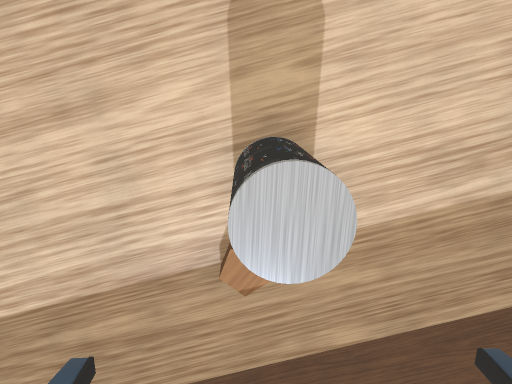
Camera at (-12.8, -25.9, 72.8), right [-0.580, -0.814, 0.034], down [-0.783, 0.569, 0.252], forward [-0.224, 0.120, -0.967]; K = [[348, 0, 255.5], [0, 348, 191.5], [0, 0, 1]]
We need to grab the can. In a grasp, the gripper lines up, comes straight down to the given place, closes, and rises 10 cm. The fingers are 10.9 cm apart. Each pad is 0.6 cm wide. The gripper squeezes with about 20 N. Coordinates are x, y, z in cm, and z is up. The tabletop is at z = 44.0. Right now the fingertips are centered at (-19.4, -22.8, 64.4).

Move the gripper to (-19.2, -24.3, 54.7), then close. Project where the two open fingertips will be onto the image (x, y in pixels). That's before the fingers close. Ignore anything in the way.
(187, 217) and (385, 215)

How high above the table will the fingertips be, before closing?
10.7 cm

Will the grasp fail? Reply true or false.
false

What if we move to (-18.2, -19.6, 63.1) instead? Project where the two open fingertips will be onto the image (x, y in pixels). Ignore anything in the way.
(13, 360) and (350, 352)

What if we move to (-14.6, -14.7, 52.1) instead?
(26, 234) and (202, 232)

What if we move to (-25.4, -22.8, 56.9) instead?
(232, 336) and (434, 332)
